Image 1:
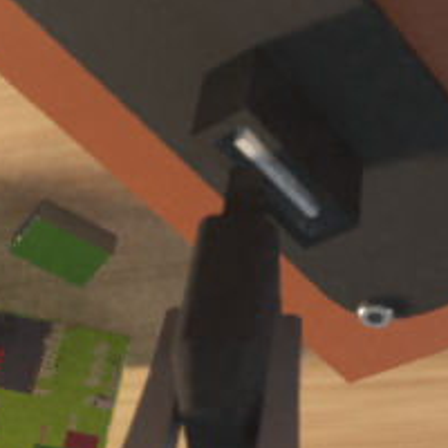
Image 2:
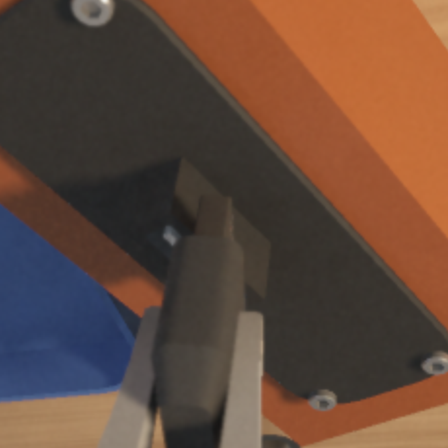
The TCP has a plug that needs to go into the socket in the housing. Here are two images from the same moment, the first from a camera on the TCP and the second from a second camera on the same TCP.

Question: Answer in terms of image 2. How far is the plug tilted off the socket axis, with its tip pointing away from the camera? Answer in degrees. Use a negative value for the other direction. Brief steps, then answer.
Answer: Tip at (218, 240)
30 mm back along its center line: (192, 412)
If it were straight, that would be at (192, 412)
The difference has a component of 0.0 px away from the camera
At about 4.17 px/mm, that's 0.0 / 4.17 = 0.0 mm
Its tail end leans asin(0.0 / 30) = 0° that way
So: 0
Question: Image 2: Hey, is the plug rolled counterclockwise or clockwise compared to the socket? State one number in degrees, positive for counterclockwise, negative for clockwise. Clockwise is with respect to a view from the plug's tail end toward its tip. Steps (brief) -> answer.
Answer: Across its tip, its midline runs from (204, 239) to (233, 241)
Matched to the socket, that would run from (207, 245) to (230, 235)
So it's rolled about 36° clockwise
So: -36
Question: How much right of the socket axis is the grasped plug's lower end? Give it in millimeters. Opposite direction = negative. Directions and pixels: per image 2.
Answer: 2.5
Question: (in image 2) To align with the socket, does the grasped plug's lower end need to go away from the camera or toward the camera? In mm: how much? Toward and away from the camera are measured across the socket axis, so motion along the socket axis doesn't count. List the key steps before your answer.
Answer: Image 2: tip at (218, 240), socket at (197, 267)
Image 1: tip at (250, 220), socket at (277, 184)
Let g be the gap along the axis, d the offset away from image 2's camera, and s the offset to the right in image 2
s ≈ 2.5 mm
In image 2 it looks -4.6 mm out along the axis: 0.76 g + 0.65 d - 0.01 s = -4.6
In image 1 it looks 5.1 mm out along the axis: 0.71 g - 0.71 d - 0.03 s = 5.1
Solving: g = 0.1 mm, d = -7.2 mm
So: 7.2 mm away
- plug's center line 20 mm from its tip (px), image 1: (231, 345)
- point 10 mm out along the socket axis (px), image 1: (269, 243)
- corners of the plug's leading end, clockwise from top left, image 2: (200, 193), (231, 195), (235, 282), (207, 280)
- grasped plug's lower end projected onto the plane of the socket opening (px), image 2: (218, 239)
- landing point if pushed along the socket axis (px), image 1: (251, 219)
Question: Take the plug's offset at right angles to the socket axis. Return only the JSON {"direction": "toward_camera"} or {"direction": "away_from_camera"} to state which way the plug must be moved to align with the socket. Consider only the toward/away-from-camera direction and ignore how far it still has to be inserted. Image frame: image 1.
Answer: {"direction": "toward_camera"}
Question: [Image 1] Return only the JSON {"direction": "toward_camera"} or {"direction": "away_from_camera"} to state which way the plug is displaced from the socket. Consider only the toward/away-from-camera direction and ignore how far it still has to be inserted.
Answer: {"direction": "away_from_camera"}
